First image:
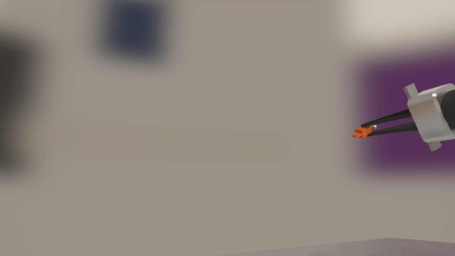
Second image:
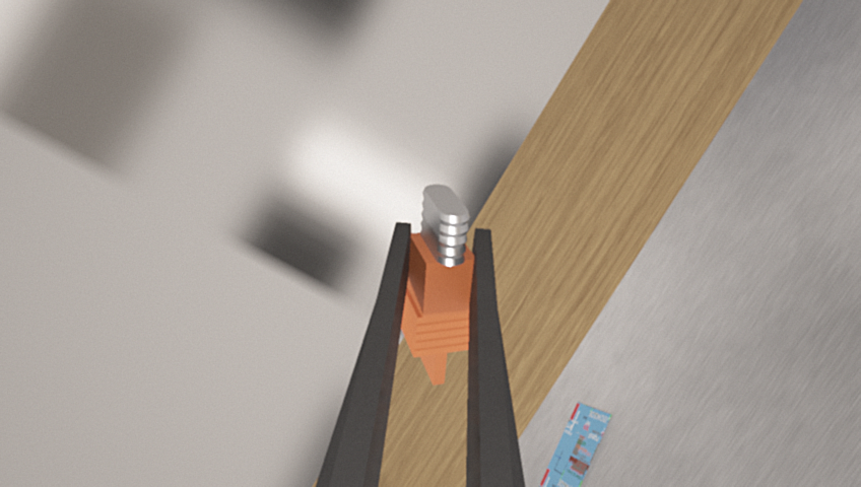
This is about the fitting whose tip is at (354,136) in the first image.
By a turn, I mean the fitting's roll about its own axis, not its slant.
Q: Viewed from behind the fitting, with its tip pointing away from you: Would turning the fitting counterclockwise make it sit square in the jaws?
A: no
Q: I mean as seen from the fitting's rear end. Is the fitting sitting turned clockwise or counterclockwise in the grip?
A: counterclockwise
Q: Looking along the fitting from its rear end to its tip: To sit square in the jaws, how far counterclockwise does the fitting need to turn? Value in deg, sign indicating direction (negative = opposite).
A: -20
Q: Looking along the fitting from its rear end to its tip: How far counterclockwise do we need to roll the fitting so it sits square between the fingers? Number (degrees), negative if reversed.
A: -20
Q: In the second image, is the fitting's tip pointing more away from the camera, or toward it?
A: away
